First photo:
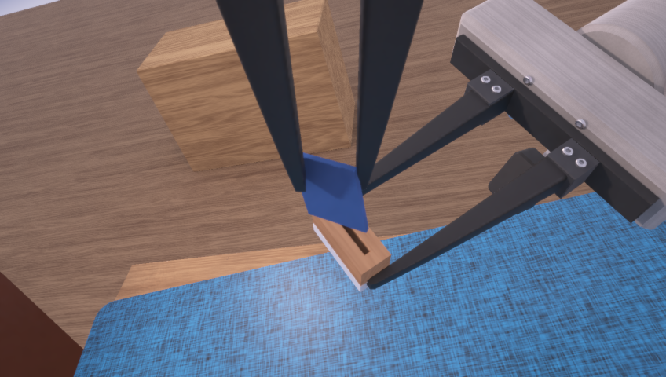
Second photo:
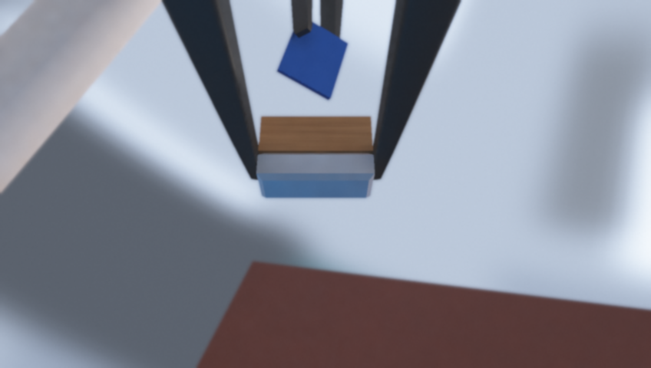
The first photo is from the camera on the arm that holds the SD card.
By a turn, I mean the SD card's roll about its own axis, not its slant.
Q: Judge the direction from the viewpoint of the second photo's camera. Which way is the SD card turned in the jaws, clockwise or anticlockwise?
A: anticlockwise
